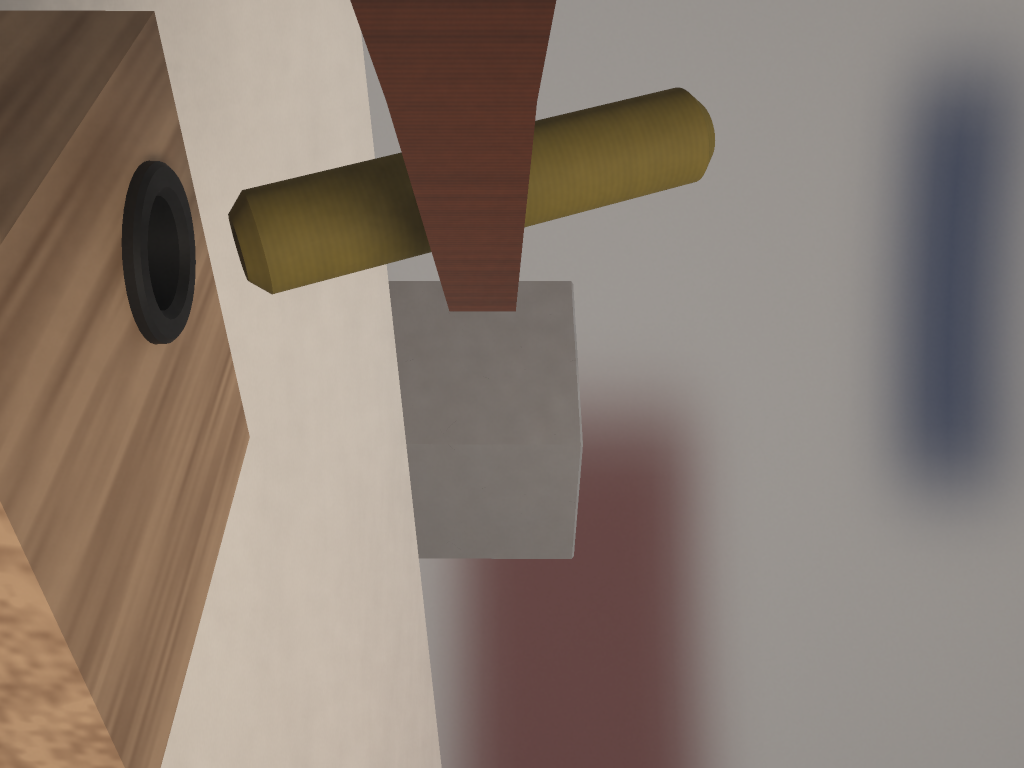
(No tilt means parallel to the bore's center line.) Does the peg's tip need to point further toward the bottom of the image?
No
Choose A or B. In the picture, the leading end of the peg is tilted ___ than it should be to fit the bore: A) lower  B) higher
A
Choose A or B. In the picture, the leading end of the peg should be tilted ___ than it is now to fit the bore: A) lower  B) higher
B
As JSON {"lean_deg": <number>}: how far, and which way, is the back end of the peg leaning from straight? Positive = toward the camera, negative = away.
{"lean_deg": -18}
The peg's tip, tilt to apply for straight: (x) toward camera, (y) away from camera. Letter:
y
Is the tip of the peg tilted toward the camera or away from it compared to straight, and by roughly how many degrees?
Toward the camera, 18°
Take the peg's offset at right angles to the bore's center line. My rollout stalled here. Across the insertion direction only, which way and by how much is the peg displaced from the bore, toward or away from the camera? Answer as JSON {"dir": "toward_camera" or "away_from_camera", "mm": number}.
{"dir": "away_from_camera", "mm": 1}
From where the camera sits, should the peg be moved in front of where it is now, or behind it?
in front
